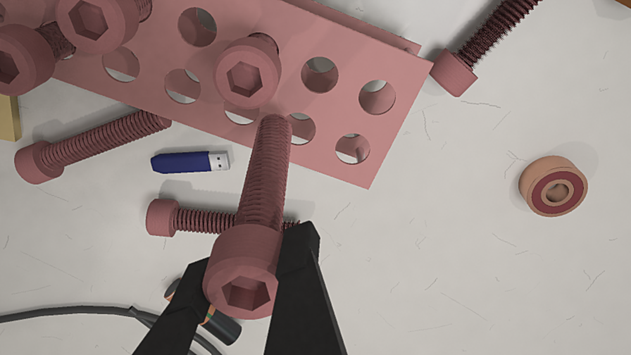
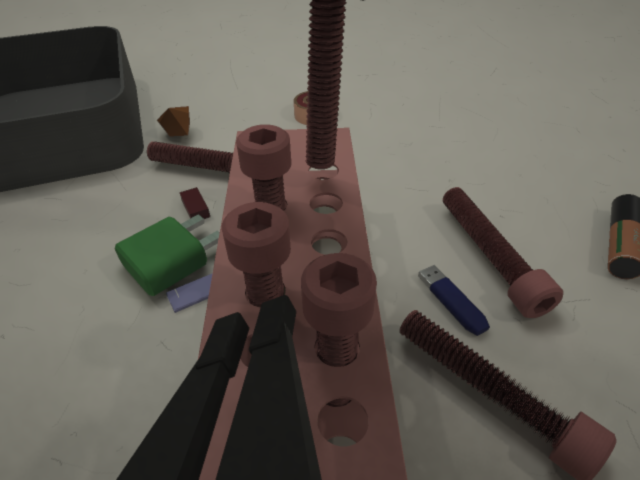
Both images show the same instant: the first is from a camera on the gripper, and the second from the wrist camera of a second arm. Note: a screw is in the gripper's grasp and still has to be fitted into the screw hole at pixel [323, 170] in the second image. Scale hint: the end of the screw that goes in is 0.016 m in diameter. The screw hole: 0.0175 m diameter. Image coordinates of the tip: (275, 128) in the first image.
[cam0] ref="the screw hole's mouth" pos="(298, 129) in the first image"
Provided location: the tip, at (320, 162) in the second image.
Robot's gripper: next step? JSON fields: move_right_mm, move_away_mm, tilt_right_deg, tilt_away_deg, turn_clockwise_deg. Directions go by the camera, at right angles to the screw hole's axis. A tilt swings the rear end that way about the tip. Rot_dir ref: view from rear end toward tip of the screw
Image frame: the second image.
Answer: {"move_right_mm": 1.8, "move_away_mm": 11.0, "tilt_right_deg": -3, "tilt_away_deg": -3, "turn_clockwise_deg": 0}
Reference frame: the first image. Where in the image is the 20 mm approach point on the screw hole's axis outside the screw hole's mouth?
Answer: (295, 146)
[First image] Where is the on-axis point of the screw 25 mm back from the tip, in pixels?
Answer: (270, 156)
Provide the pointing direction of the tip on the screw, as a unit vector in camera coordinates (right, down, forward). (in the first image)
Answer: [0.00, -0.54, 0.84]
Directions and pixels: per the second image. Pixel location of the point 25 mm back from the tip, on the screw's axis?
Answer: (322, 118)
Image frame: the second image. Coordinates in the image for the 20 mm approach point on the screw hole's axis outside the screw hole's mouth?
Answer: (323, 139)
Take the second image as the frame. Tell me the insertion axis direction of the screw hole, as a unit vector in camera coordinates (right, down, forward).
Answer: [0.01, 0.72, 0.70]
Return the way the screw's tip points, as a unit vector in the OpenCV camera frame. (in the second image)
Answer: [-0.04, 0.75, 0.66]
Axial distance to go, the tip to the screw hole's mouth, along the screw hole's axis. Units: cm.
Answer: 1.32 cm
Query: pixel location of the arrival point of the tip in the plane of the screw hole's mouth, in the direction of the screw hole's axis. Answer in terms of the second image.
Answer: (320, 182)
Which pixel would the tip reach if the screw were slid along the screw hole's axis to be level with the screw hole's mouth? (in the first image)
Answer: (278, 117)
